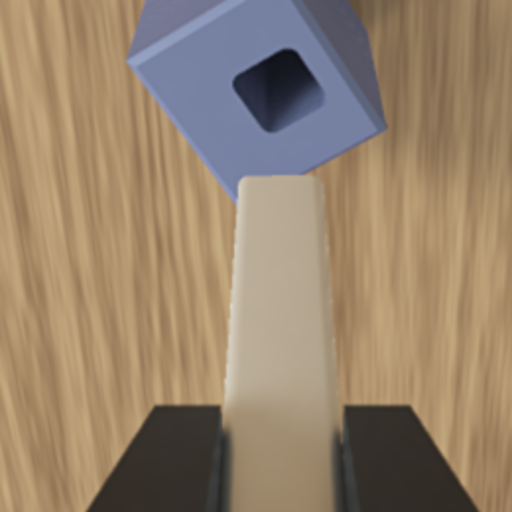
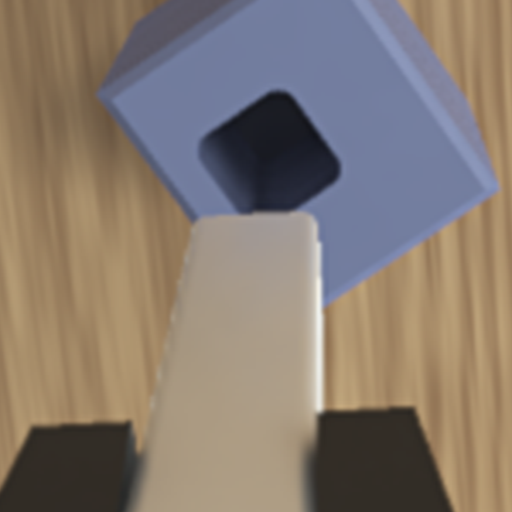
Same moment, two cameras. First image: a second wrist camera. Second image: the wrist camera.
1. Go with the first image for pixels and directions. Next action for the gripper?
Twist the held piece 32.2° counterclockwise, as seen from its tail end. Then push it straight in.
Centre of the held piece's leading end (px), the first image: (280, 211)
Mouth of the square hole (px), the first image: (279, 91)
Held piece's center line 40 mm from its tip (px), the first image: (281, 420)
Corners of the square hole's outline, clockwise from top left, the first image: (227, 80), (291, 43), (331, 101), (268, 137)
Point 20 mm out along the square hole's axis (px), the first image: (279, 147)
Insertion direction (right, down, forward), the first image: [0.00, -0.46, 0.89]
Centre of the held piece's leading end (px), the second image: (257, 274)
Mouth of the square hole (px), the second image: (269, 160)
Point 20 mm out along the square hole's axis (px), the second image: (263, 210)
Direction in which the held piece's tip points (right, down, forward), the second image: [-0.04, -0.21, 0.98]
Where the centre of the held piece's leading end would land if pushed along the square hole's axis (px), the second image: (268, 164)
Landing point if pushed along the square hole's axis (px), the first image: (280, 88)
